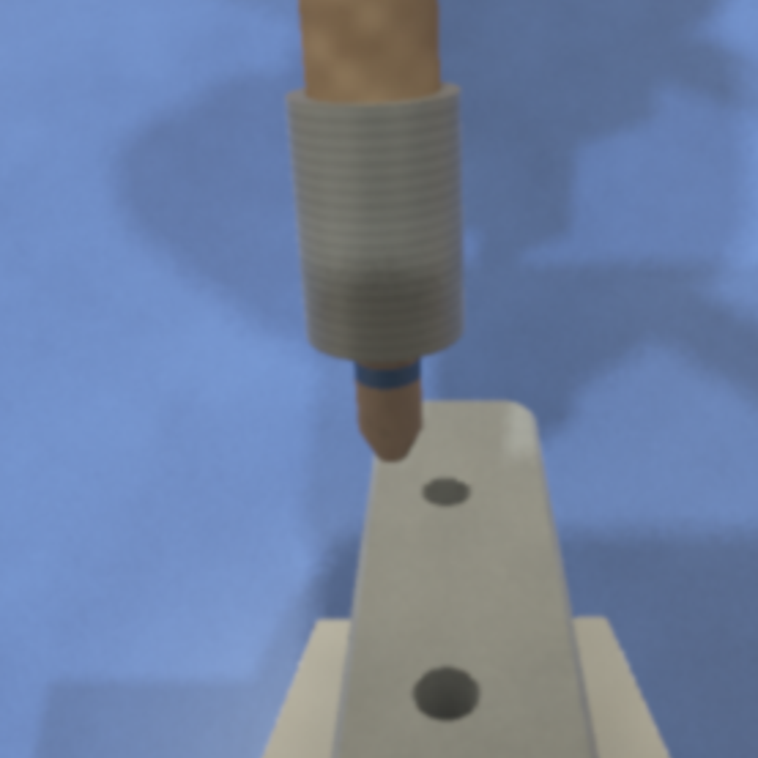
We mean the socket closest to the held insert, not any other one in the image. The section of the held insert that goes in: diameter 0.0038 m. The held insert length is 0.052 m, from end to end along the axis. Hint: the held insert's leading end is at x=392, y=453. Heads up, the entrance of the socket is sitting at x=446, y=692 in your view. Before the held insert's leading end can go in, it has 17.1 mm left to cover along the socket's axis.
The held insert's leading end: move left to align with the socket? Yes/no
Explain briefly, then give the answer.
Tip at x=392, y=453, socket at x=446, y=692
Gap along the axis ≈ 17.1 mm
Pushed straight in, it lands at x=404, y=678
Its miss has a component of 41.8 px left
Scale that way ≈ 15.35 px/mm
Offset = 41.8 / 15.35 = 2.7 mm
Final answer: No
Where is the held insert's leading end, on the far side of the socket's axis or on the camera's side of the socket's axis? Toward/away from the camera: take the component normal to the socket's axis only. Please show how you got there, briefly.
Tip at x=392, y=453, socket at x=446, y=692
Gap along the axis ≈ 17.1 mm
Pushed straight in, it lands at x=404, y=678
Its miss has a component of 16.3 px away from the camera
Scale that way ≈ 11.97 px/mm
Offset = 16.3 / 11.97 = 1.4 mm
Final answer: Far side
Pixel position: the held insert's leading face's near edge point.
x=392, y=462
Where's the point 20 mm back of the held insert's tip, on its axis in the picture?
x=374, y=111
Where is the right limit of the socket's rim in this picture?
x=479, y=691
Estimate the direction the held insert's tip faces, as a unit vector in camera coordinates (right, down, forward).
[0.03, 0.93, 0.36]
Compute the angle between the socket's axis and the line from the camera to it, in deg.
44°
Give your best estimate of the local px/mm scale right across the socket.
15.5
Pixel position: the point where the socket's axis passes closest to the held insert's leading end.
x=439, y=464
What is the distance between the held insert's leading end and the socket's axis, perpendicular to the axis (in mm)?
3.0 mm
